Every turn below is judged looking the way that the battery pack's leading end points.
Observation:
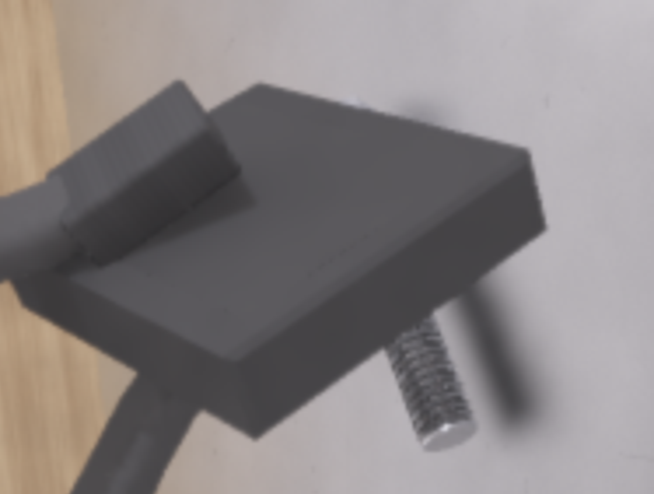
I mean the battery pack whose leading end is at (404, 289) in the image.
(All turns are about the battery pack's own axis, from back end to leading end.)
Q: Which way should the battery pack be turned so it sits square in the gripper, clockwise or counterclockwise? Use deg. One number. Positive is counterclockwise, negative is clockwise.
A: -17
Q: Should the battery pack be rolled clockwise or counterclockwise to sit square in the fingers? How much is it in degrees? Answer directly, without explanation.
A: 17 degrees clockwise
